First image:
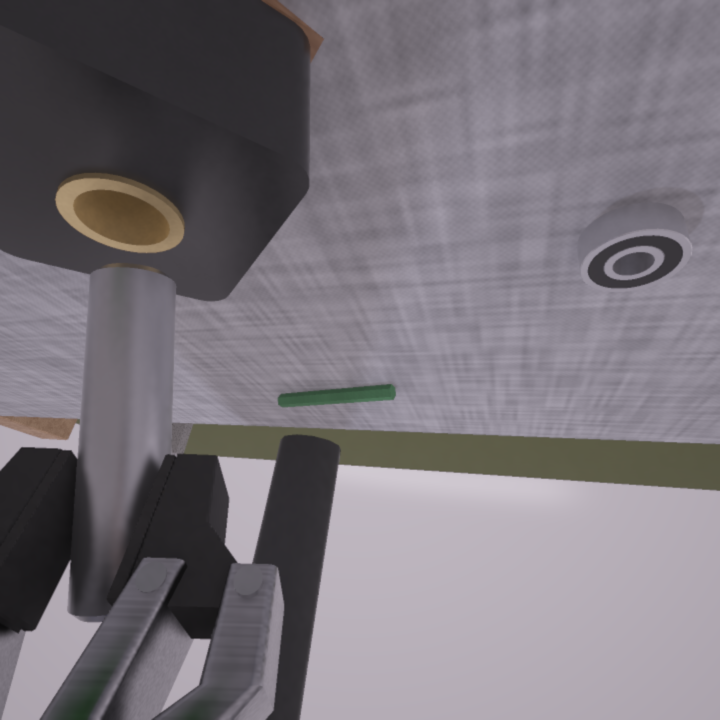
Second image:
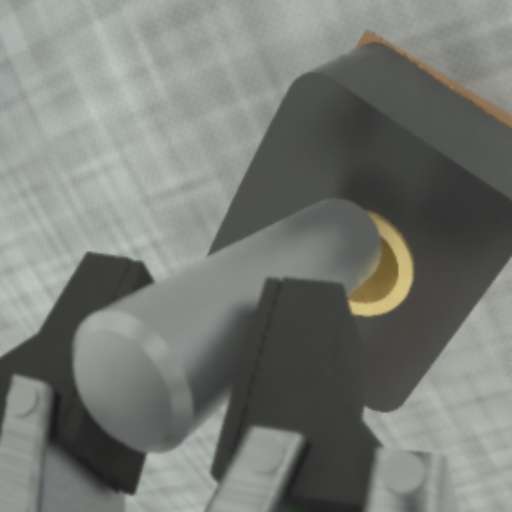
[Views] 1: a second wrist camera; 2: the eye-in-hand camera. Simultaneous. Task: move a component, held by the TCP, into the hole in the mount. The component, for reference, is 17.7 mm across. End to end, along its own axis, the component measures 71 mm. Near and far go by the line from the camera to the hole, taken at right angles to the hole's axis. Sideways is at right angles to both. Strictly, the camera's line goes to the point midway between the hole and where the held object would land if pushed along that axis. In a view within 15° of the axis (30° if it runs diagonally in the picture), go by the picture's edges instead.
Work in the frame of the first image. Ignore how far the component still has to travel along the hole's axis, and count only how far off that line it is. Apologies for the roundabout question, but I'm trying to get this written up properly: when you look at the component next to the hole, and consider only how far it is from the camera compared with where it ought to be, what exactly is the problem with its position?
It's too far from the camera

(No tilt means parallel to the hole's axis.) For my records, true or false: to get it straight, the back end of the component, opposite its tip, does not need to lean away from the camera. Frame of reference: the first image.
True

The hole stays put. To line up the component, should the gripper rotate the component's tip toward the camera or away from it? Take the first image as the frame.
Rotate the tip 8° away from the camera.

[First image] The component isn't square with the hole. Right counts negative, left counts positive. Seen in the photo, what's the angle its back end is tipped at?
-6°

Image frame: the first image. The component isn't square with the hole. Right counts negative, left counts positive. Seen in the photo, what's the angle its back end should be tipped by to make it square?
6°
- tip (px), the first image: (135, 275)
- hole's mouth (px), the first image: (123, 220)
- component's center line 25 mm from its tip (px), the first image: (130, 381)
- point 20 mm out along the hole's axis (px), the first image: (108, 301)
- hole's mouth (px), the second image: (356, 264)
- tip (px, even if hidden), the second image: (342, 241)
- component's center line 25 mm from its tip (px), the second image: (288, 277)
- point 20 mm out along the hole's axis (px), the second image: (323, 310)
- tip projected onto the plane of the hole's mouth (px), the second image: (355, 224)
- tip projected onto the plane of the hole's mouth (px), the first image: (140, 245)

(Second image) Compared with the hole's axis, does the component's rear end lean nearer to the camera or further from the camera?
nearer

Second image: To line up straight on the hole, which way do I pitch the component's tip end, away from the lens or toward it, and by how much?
Toward the lens, 7°
